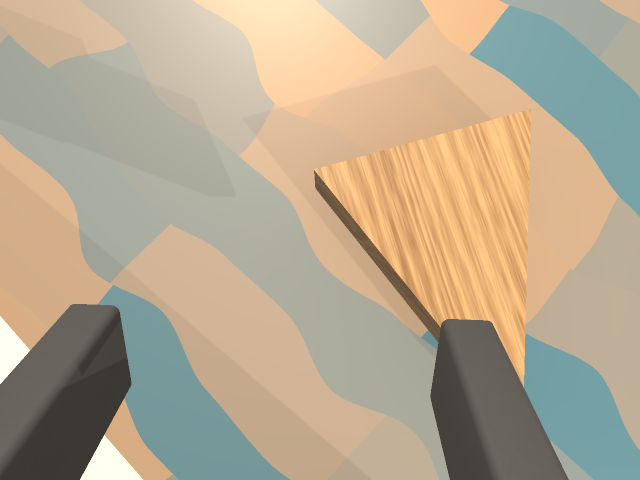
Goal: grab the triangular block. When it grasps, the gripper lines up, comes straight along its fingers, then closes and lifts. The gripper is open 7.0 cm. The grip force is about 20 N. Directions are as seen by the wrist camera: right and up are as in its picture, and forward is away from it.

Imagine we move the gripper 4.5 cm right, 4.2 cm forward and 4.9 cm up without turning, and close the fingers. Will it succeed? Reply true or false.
false

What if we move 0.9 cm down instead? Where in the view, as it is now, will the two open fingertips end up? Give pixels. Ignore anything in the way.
[128, 383] and [434, 396]

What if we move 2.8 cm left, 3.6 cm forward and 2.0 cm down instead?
[80, 386] and [313, 396]

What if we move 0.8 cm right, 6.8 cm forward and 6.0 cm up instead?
[220, 141] and [413, 148]
